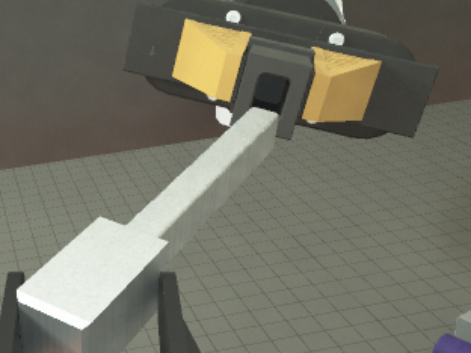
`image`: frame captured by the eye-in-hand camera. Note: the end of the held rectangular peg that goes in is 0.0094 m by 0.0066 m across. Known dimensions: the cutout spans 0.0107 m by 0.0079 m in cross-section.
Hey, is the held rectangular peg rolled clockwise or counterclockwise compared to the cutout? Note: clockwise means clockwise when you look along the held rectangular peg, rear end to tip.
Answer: counterclockwise

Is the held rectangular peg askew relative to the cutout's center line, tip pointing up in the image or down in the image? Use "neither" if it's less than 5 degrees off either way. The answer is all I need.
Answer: up

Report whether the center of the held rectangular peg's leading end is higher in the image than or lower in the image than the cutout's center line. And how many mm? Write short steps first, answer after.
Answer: Tip at (262, 128), cutout at (270, 97)
Gap along the axis ≈ 31.0 mm
Pushed straight in, it lands at (265, 107)
Its miss has a component of 10.6 px down in the image
Scale that way ≈ 3.96 px/mm
Offset = 10.6 / 3.96 = 2.7 mm
Answer: 2.7 mm lower

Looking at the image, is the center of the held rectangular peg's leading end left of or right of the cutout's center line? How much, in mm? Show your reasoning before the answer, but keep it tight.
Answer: Tip at (262, 128), cutout at (270, 97)
Gap along the axis ≈ 31.0 mm
Pushed straight in, it lands at (265, 107)
Its miss has a component of 3.9 px left
Scale that way ≈ 3.99 px/mm
Offset = 3.9 / 3.99 = 1.0 mm
Answer: 1.0 mm left

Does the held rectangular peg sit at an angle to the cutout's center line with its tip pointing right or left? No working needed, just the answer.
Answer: right

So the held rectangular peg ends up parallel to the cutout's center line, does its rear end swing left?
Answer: no
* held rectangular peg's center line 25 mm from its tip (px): (213, 178)
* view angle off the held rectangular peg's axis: 32 degrees
